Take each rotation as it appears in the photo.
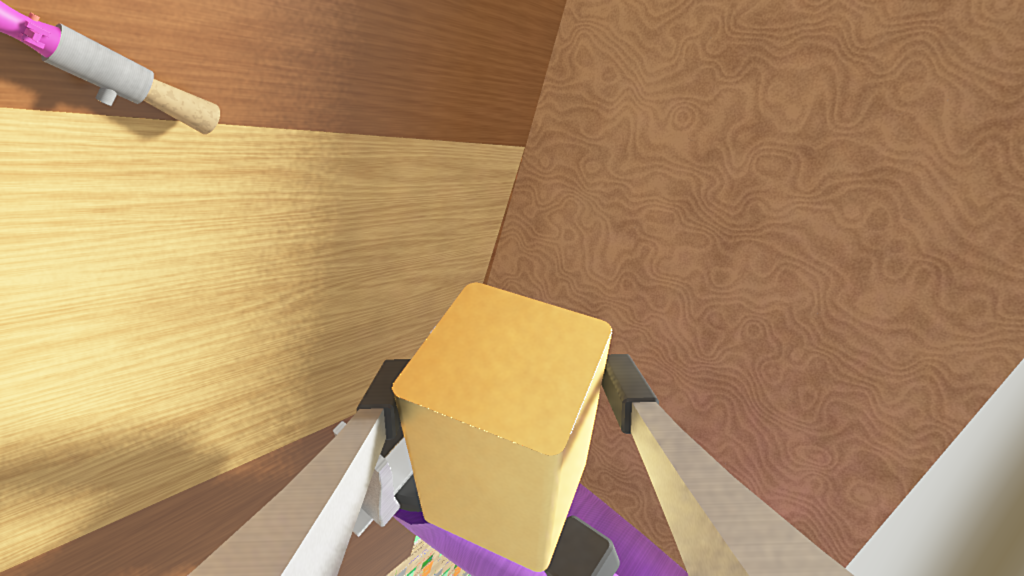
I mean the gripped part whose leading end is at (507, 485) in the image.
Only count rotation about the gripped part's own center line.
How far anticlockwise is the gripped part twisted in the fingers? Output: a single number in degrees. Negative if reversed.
-25
